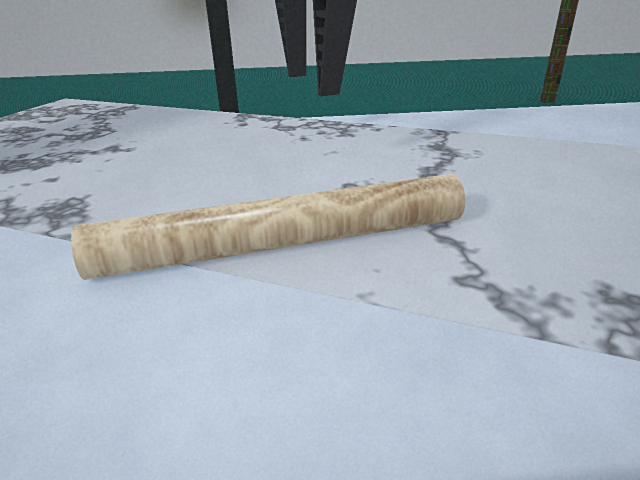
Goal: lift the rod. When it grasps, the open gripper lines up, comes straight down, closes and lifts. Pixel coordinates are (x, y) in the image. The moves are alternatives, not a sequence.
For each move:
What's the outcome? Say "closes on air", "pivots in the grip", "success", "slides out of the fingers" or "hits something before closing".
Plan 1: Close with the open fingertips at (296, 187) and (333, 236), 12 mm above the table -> success
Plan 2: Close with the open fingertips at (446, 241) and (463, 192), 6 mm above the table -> slides out of the fingers
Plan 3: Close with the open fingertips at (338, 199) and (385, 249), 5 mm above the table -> success
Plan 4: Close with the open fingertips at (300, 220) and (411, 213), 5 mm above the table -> hits something before closing
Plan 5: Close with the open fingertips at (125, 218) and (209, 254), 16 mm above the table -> slides out of the fingers
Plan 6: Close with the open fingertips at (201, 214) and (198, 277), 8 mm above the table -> success
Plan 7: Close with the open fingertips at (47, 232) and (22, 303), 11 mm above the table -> closes on air
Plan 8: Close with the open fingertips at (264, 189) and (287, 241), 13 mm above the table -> success
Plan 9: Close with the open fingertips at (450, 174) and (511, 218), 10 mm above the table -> closes on air
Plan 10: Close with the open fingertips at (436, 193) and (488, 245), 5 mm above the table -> success
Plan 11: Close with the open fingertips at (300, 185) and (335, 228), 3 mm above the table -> hits something before closing
